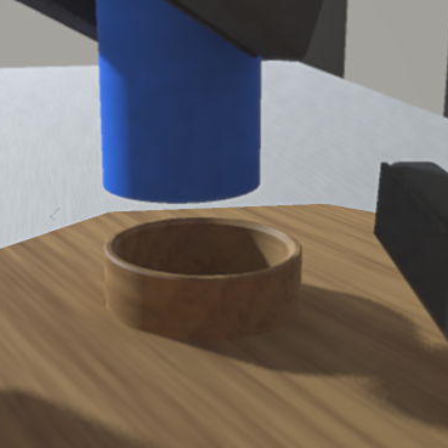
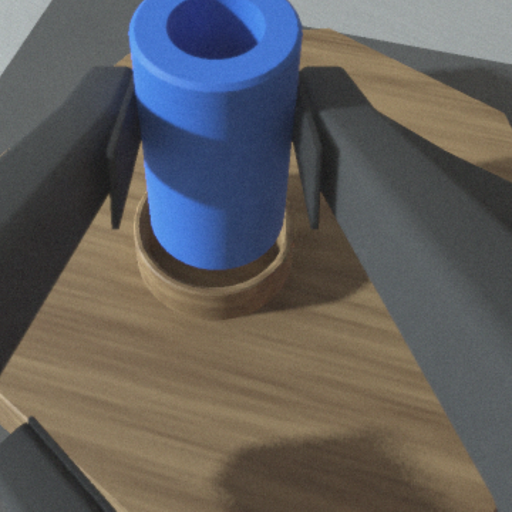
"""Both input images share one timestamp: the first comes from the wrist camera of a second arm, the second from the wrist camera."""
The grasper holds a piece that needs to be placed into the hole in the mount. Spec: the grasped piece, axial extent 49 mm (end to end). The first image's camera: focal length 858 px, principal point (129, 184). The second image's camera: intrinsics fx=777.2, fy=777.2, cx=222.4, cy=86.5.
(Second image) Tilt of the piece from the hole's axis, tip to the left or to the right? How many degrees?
0 degrees
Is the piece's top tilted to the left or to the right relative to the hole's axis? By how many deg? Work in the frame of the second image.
0 degrees
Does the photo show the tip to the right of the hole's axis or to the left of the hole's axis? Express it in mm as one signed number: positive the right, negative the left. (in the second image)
0.5
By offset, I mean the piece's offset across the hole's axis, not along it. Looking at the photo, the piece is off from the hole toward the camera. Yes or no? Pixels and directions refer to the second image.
Yes
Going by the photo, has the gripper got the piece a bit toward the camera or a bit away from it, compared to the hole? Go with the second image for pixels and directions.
A bit toward the camera, 6.0 mm.
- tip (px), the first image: (181, 182)
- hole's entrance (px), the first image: (202, 243)
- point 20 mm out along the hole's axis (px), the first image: (202, 132)
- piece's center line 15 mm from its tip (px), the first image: (180, 93)
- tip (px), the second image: (217, 210)
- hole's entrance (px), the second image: (214, 221)
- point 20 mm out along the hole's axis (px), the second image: (214, 163)
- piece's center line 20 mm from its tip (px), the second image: (216, 146)
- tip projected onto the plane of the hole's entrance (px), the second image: (217, 245)
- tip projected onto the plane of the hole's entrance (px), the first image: (181, 252)
